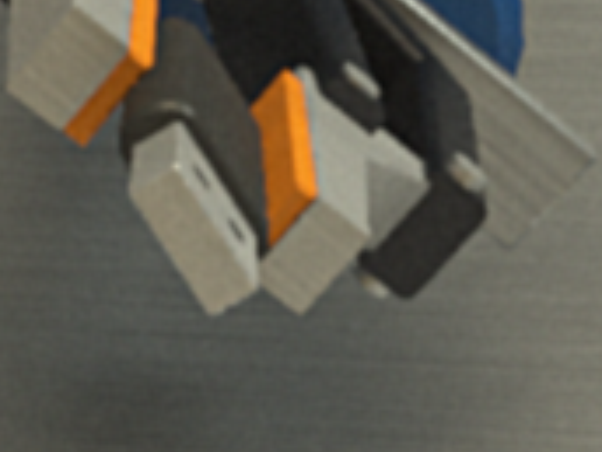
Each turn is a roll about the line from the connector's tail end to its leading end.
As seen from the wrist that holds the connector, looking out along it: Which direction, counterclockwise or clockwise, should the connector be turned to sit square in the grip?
clockwise

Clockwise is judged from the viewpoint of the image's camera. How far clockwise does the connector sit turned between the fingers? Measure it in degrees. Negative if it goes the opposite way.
19

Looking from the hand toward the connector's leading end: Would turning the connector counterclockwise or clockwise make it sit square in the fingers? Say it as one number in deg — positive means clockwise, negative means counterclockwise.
19

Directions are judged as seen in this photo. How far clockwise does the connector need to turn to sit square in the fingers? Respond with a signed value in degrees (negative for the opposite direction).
-19
